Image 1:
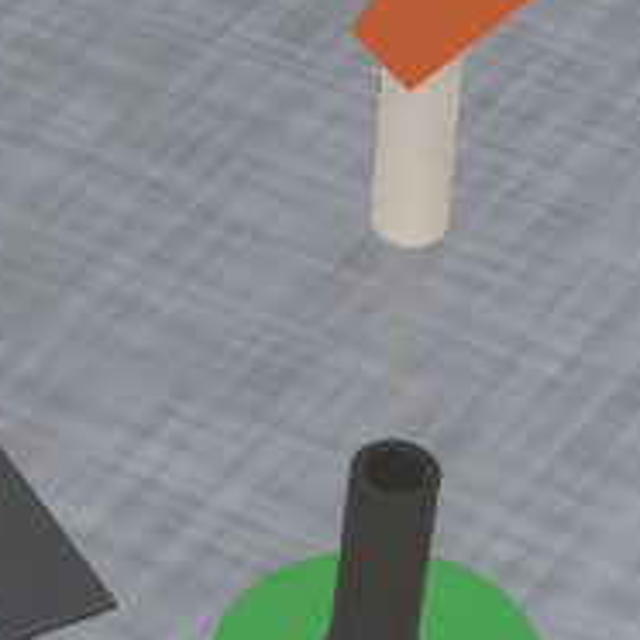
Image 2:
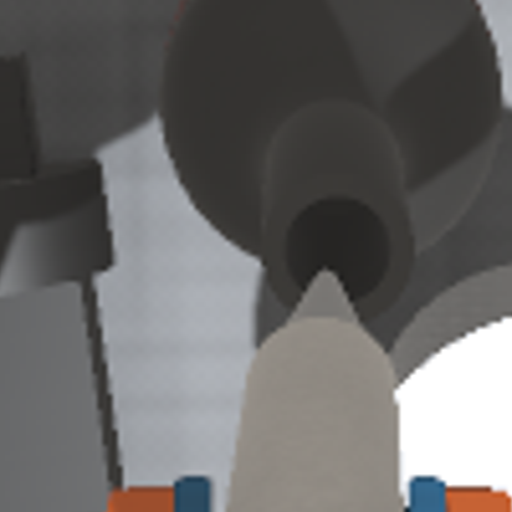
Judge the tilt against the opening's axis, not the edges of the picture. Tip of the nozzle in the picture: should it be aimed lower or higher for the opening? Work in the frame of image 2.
higher

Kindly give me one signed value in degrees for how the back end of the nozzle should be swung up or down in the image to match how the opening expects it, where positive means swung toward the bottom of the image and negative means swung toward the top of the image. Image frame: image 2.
+2°

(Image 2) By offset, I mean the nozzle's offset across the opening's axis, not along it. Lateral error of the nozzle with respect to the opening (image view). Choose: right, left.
Left

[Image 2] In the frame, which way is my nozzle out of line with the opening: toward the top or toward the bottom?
top

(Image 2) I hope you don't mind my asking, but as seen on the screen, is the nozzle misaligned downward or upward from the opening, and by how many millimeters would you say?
Upward, 1 mm

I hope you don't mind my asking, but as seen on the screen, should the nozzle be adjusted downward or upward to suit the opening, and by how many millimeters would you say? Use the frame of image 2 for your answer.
Downward, 1 mm
